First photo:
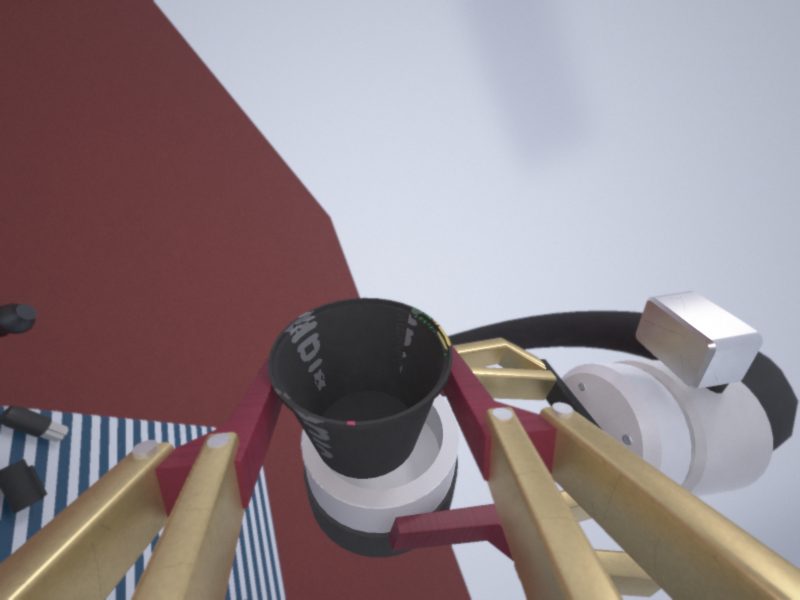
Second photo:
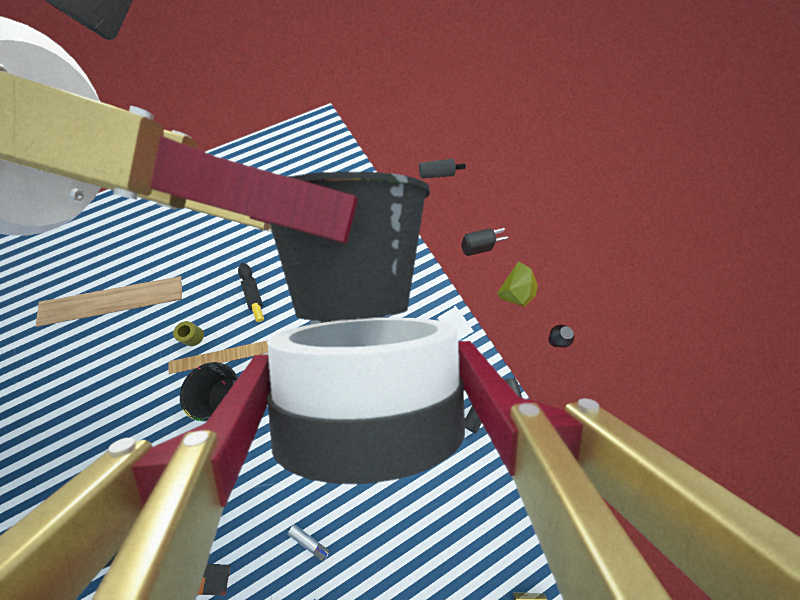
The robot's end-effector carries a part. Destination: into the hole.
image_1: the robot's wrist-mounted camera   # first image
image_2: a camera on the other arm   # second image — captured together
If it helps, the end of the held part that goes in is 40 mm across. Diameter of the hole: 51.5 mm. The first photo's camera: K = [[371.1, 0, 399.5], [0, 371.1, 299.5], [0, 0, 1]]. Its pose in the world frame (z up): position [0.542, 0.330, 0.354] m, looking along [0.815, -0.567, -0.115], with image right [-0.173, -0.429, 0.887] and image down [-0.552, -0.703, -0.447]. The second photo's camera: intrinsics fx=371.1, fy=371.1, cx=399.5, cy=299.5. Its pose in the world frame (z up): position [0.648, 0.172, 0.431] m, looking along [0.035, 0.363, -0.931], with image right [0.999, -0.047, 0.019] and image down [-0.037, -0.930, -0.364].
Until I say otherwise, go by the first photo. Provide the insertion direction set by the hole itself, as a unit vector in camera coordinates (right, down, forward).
[-0.02, 0.82, 0.57]
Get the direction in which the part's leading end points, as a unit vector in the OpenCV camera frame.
[-0.01, 0.82, 0.57]
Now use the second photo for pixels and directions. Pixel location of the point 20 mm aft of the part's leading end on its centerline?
(349, 257)
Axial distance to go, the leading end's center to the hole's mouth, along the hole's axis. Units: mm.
6 mm
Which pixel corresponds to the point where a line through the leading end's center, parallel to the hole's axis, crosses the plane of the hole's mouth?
(353, 328)
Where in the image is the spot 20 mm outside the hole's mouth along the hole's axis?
(361, 274)
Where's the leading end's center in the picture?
(352, 312)
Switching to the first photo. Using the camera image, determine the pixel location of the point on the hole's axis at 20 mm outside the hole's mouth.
(380, 395)
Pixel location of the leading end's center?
(366, 429)
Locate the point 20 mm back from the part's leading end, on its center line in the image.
(364, 395)
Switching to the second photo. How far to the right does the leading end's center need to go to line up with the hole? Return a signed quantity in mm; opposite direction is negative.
+4
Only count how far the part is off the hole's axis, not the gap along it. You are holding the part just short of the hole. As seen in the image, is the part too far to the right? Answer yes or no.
No
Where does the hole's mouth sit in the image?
(364, 331)
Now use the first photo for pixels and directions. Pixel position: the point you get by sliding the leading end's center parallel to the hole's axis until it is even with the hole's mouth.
(367, 439)
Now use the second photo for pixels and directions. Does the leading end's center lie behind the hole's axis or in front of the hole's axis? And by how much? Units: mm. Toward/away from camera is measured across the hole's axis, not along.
6 mm behind
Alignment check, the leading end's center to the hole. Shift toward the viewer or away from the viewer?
Toward
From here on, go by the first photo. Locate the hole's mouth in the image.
(380, 428)
